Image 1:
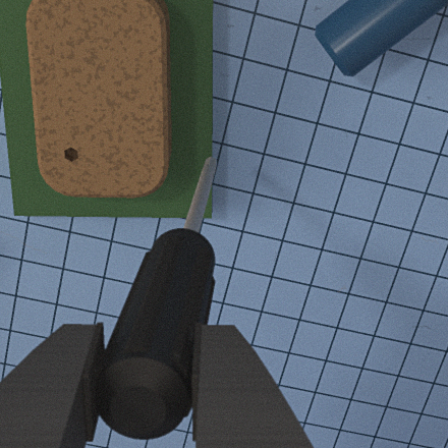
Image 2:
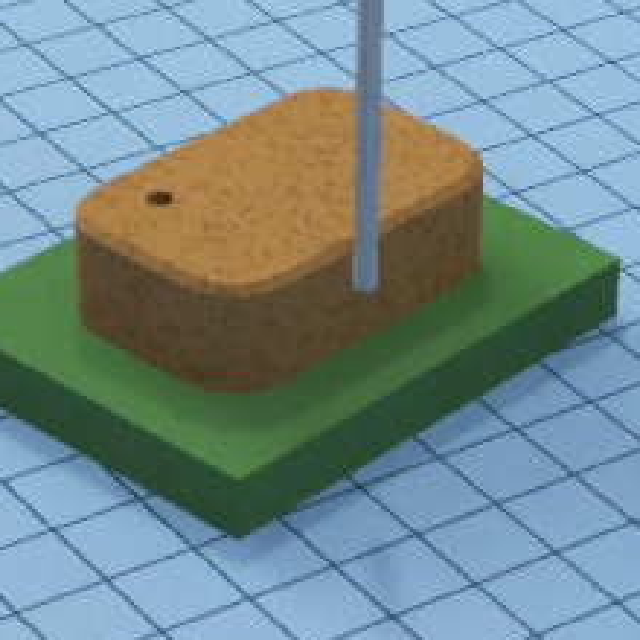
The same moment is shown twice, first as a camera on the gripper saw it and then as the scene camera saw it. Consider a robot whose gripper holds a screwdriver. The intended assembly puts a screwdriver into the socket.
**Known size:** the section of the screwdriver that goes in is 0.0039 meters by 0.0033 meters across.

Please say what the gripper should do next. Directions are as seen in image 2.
Tilt the screwdriver's back end 5° to the near side, pivoting on its tip. Shift the screwdriver 31.2 mm left and 30.3 mm to the far side. Then slide it straight in.
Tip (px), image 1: (211, 162)
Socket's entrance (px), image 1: (71, 154)
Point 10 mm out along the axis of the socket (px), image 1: (65, 164)
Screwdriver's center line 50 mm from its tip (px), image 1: (196, 210)
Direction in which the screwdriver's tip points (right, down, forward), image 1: [0.01, -0.36, 0.93]
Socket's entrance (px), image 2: (160, 198)
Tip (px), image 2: (364, 287)
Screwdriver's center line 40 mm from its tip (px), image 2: (369, 35)
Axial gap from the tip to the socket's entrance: 3.0 mm
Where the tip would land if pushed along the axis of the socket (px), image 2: (364, 304)
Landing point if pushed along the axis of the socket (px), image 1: (211, 159)
